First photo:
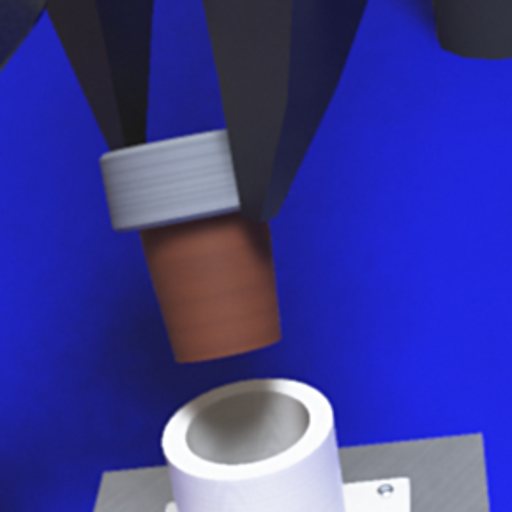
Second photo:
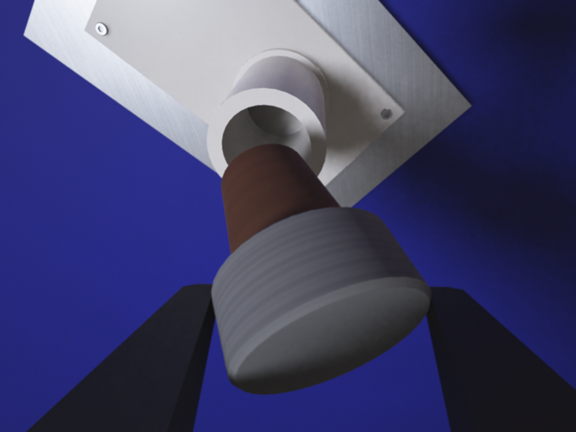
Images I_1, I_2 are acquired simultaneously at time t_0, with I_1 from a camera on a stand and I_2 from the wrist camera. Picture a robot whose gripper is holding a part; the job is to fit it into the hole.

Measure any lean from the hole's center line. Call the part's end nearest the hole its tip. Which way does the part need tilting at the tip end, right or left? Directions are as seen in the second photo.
Right
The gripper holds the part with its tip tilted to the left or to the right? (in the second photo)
The tip is tilted to the left.
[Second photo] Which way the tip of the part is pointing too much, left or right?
It points too much to the left.
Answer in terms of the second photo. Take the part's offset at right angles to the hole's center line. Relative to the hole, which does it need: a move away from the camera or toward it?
away
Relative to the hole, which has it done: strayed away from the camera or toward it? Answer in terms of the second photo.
toward
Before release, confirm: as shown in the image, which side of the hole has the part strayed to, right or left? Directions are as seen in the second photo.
Right
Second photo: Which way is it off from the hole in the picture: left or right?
Right
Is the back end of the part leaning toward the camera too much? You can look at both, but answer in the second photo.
No
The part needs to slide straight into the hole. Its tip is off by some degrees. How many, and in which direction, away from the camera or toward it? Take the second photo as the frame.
5 degrees, toward the camera.
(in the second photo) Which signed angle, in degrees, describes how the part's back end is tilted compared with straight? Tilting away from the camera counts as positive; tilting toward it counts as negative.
+5°
